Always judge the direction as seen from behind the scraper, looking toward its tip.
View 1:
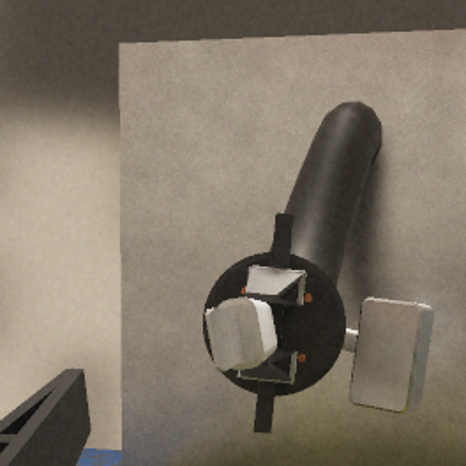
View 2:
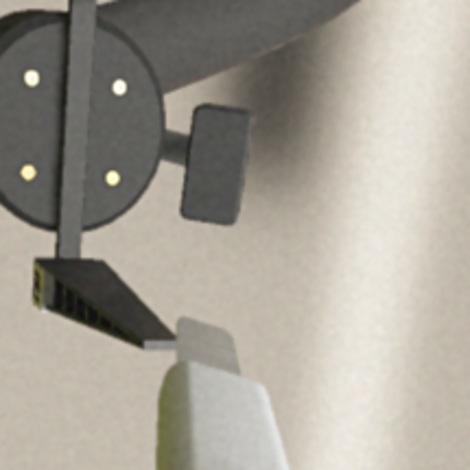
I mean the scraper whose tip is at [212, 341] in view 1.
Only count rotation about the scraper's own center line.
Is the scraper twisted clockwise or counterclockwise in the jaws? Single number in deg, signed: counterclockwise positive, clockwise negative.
-16
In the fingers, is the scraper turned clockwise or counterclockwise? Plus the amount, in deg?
Clockwise, 16 degrees
